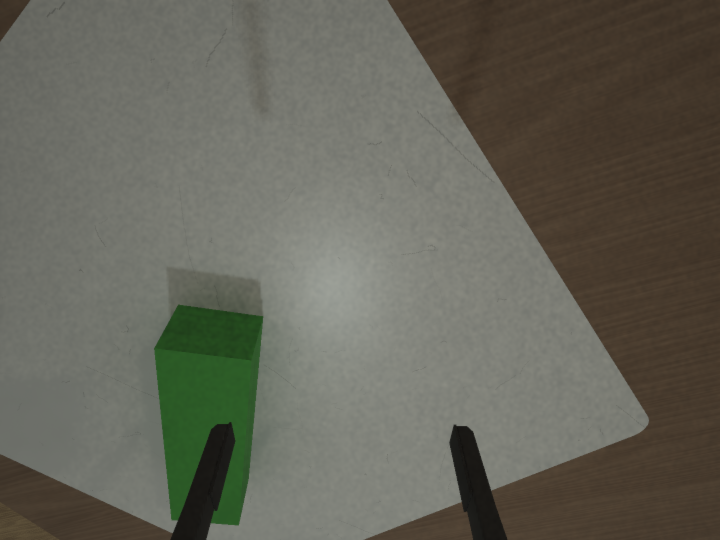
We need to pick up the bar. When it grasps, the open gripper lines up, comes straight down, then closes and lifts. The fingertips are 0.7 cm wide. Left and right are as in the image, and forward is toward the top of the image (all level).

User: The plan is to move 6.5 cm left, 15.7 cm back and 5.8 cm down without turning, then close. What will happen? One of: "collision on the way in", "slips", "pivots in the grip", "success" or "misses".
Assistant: misses

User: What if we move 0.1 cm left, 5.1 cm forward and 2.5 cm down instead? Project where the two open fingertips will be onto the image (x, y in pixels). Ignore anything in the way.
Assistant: [215, 192] and [450, 198]

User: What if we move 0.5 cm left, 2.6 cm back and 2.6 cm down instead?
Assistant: [251, 411] and [413, 413]

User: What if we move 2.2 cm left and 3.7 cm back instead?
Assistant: [178, 511] and [361, 512]

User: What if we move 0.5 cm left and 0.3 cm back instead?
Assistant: [214, 438] and [427, 440]

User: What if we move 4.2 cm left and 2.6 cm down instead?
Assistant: [111, 356] and [294, 358]

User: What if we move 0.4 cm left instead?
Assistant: [217, 431] and [435, 433]

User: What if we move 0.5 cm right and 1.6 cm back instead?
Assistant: [264, 469] and [464, 470]
